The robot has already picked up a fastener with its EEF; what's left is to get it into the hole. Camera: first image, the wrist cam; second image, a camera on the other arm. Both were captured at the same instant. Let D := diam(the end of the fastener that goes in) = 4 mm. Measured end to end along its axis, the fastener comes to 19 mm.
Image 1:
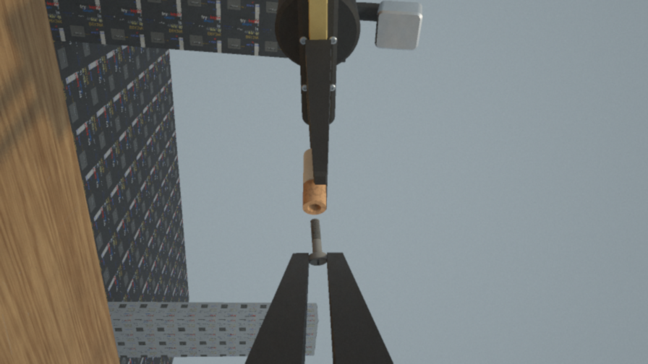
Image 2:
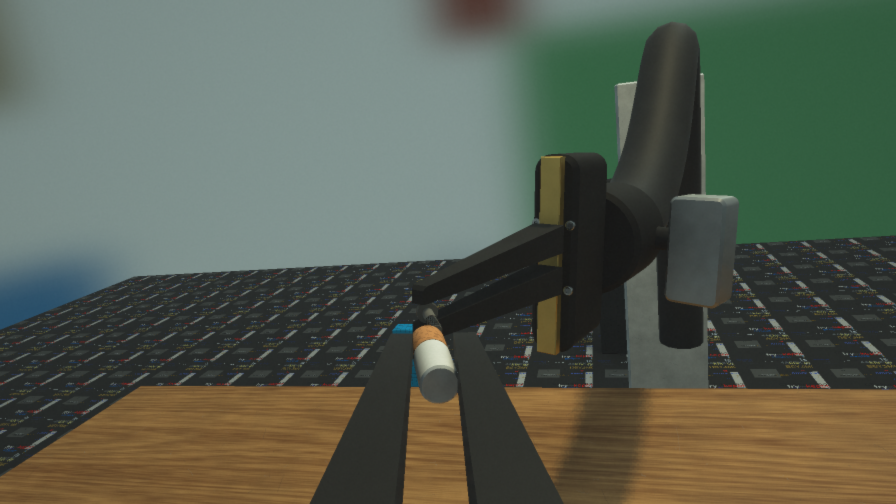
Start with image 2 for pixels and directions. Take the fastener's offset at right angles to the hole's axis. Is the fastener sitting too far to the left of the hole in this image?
No
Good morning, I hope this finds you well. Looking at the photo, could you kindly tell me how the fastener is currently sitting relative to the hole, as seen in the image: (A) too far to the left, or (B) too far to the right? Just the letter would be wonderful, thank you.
B
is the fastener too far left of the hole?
no
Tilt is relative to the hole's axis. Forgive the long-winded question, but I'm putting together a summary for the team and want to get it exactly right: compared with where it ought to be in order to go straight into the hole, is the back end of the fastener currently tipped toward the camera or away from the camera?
Toward
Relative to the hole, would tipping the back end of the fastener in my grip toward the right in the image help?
Yes
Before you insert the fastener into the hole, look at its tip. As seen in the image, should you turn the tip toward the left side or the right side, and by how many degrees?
The left side, 3 degrees
